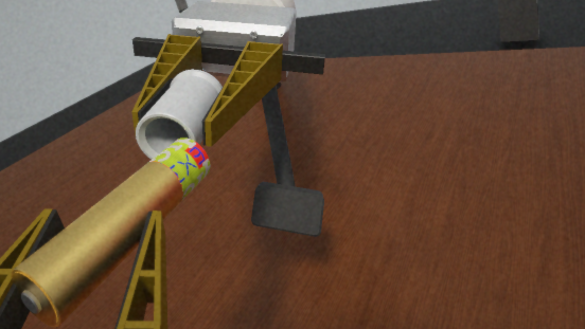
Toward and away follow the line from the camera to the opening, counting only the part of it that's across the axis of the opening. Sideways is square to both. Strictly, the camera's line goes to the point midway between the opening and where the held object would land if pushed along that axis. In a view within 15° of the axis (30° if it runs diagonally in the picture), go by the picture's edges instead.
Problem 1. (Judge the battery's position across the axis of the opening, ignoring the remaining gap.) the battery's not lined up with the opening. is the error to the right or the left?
to the right

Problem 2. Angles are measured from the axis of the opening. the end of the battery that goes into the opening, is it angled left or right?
right

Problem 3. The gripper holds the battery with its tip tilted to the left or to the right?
The tip is tilted to the right.
